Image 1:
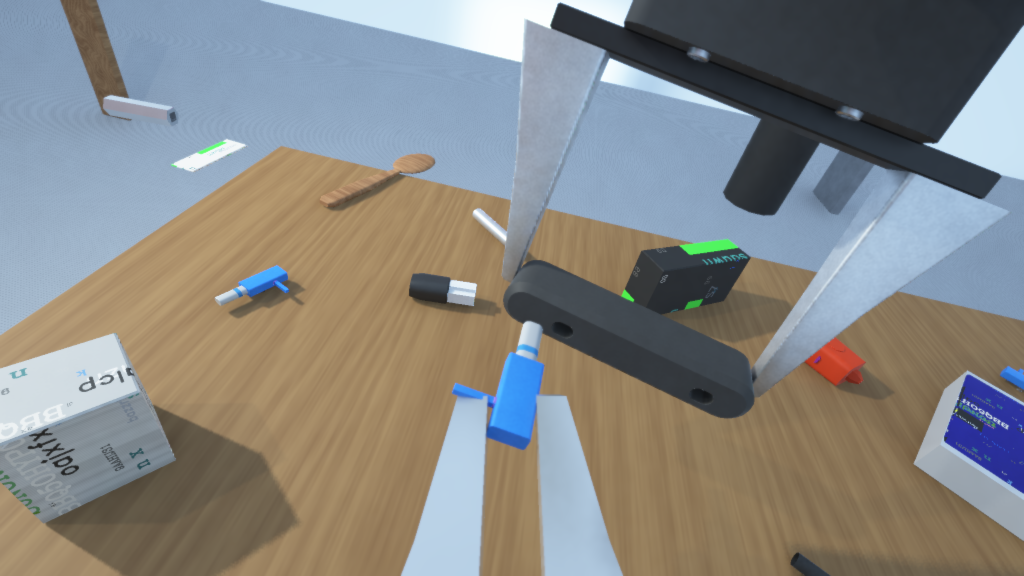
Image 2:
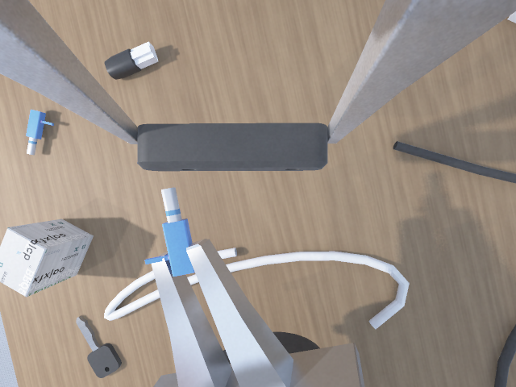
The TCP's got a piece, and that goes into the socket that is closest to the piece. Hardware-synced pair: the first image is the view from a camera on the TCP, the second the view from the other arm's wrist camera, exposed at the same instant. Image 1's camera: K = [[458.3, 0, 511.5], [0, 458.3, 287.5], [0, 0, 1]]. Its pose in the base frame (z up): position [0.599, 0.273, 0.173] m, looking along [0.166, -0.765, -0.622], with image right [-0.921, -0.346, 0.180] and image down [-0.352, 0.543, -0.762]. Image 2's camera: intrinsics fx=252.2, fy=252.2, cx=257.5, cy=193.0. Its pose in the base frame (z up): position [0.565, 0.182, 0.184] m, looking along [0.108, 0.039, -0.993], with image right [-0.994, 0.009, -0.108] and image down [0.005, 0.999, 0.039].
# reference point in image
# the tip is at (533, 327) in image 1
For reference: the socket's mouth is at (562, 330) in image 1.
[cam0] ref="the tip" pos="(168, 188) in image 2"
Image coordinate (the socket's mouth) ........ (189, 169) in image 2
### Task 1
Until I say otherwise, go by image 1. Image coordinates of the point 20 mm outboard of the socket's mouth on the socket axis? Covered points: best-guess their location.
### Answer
(542, 375)
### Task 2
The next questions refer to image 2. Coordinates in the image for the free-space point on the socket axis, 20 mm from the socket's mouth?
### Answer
(189, 220)
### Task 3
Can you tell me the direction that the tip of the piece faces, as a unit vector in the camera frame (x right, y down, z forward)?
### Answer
[-0.18, -0.98, -0.06]
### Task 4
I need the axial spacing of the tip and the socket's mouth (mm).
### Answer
7.5 mm
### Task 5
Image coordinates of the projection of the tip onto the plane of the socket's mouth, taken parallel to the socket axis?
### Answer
(168, 169)
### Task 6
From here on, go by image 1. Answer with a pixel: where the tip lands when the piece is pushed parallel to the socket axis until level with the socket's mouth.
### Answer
(540, 312)
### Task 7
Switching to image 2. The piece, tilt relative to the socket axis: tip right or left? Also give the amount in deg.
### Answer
left, 11°
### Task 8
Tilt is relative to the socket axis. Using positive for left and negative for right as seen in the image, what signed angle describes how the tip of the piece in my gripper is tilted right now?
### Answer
11°
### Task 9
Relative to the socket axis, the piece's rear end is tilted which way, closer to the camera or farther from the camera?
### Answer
farther
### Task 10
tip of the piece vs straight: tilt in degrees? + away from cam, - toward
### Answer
-2°
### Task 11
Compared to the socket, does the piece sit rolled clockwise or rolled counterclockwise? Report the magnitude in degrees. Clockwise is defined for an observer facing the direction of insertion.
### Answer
clockwise, 2°
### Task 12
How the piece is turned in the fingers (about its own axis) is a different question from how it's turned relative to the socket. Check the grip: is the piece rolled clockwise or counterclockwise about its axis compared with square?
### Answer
clockwise
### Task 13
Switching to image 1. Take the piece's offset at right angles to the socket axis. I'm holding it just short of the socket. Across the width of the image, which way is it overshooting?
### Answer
To the left.
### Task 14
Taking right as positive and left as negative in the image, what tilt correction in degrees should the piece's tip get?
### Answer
10°
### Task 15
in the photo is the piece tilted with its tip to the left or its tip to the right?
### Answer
left
